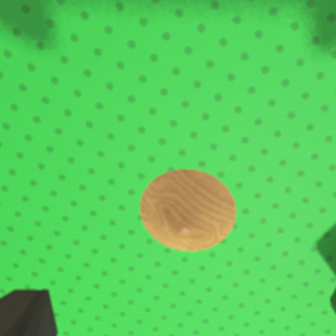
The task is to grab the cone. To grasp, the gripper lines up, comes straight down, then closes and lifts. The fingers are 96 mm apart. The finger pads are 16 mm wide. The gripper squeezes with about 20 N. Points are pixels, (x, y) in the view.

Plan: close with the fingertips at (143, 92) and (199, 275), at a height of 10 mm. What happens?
It slips out of the fingers as they lift.
